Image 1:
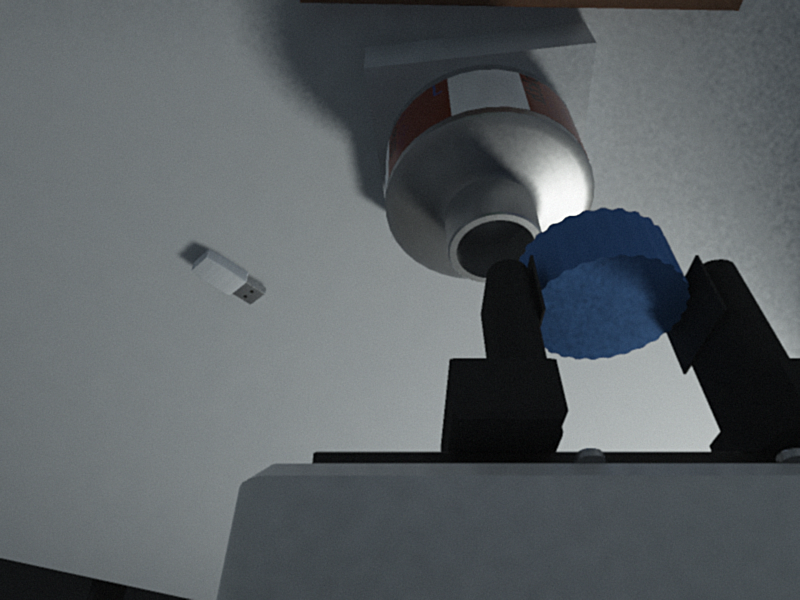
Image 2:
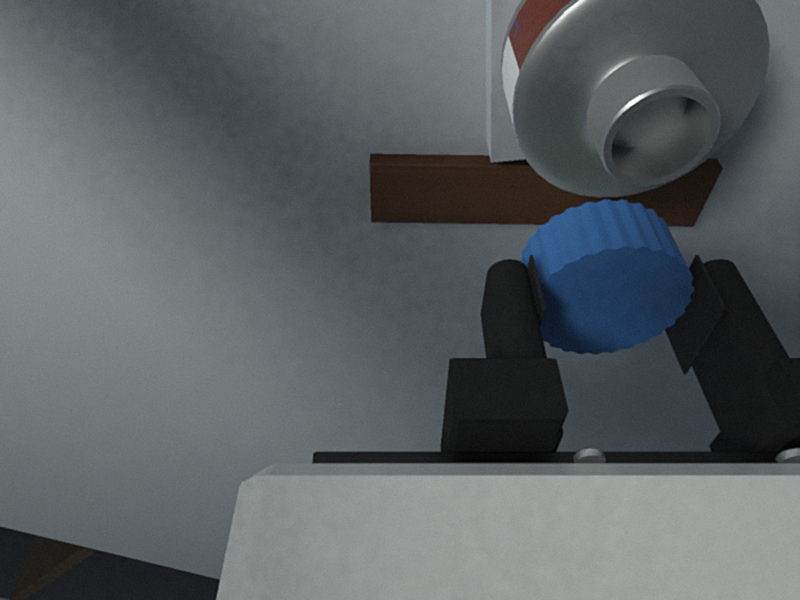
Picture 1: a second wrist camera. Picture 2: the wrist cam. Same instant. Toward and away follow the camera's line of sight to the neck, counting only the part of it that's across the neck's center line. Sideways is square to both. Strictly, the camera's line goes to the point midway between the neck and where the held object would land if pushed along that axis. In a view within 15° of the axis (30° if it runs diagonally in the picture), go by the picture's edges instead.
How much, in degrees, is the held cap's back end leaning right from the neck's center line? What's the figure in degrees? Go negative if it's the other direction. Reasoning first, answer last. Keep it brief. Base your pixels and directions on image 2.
Leading end at (592, 258)
10 mm back along its center line: (602, 287)
If it were straight, that would be at (602, 287)
The difference has a component of 0.0 px left
At about 4.38 px/mm, that's 0.0 / 4.38 = 0.0 mm
Its back end leans asin(0.0 / 10) = 0° that way
So: 0
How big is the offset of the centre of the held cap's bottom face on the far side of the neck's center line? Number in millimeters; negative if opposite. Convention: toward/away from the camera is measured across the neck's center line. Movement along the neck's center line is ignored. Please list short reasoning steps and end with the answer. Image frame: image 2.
Image 2: leading end at (592, 258), neck at (659, 140)
Image 1: leading end at (590, 265), neck at (495, 250)
Let g be the gap along the axis, d the offset away from image 2's camera, and s the offset to the right in image 2
s ≈ -25.8 mm
In image 2 it looks 17.2 mm out along the axis: 0.62 g + 0.78 d + 0.1 s = 17.2
In image 1 it looks 7.9 mm out along the axis: 0.68 g - 0.69 d + 0.24 s = 7.9
Solving: g = 25.7 mm, d = 4.9 mm
So: 4.9
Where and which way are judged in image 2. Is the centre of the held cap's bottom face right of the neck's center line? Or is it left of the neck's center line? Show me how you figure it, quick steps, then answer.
Leading end at (592, 258), neck at (659, 140)
Gap along the axis ≈ 25.6 mm
Pushed straight on, it lands at (571, 197)
Its miss has a component of 103.5 px left
Scale that way ≈ 4.01 px/mm
Offset = 103.5 / 4.01 = 25.8 mm
So: left
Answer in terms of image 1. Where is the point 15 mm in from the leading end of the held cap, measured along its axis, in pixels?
(604, 309)
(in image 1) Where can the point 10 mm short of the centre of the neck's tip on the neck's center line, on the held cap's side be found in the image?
(499, 273)
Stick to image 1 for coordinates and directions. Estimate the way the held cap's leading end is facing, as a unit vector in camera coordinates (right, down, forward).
[0.00, -0.73, 0.69]
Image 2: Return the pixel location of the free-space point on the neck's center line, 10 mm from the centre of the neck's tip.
(672, 162)
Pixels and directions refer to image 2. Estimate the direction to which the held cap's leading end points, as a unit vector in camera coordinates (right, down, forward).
[0.00, -0.73, 0.69]
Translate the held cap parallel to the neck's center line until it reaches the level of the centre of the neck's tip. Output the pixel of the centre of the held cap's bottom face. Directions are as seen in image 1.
(569, 203)
